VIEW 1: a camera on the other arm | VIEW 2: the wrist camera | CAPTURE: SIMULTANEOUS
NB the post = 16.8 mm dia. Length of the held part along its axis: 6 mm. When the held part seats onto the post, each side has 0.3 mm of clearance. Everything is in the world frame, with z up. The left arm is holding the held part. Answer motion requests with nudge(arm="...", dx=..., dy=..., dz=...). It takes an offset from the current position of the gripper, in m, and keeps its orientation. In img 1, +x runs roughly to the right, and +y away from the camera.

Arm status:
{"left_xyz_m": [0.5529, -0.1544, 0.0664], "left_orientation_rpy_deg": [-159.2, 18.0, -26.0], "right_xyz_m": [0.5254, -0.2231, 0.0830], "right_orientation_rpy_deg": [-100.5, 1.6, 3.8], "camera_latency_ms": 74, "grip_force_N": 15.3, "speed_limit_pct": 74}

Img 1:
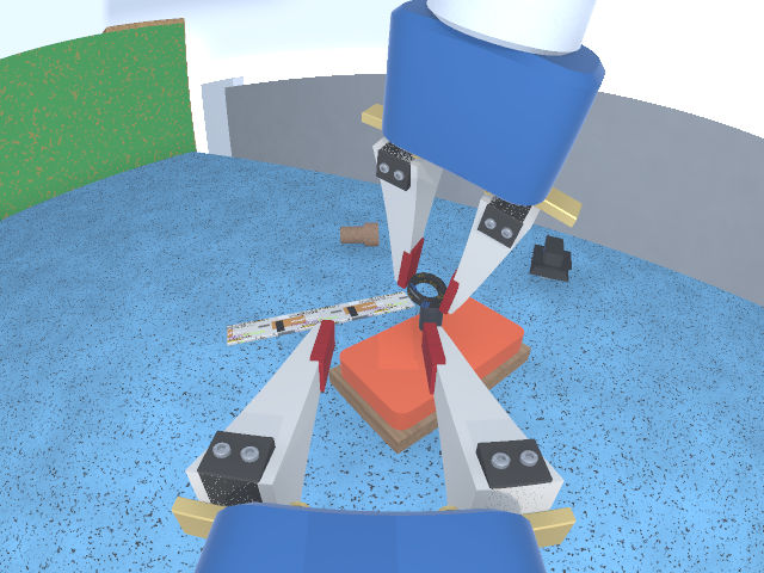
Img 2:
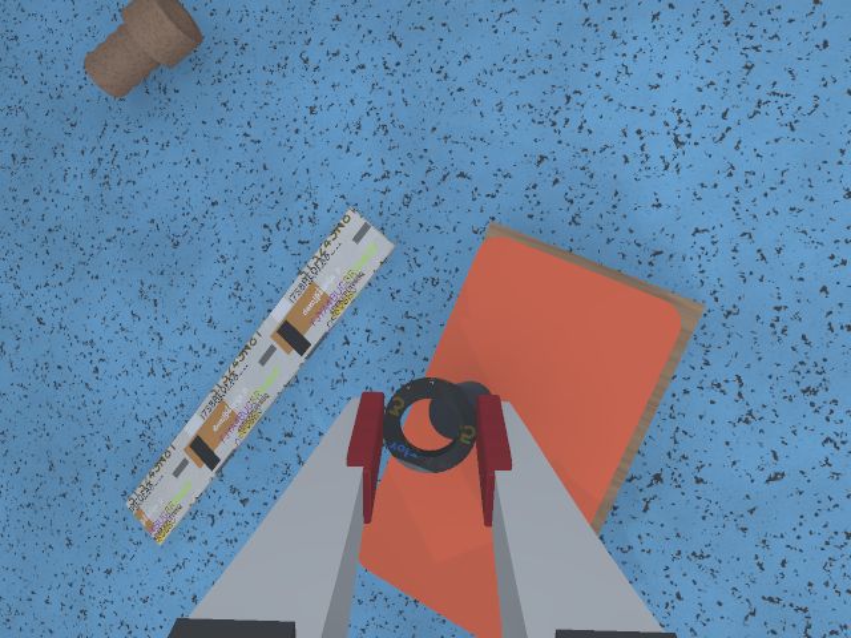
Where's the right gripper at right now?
[0.5254, -0.2231, 0.0830]

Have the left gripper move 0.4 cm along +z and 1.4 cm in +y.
nudge(arm="left", dx=0.0000, dy=0.0140, dz=0.0040)
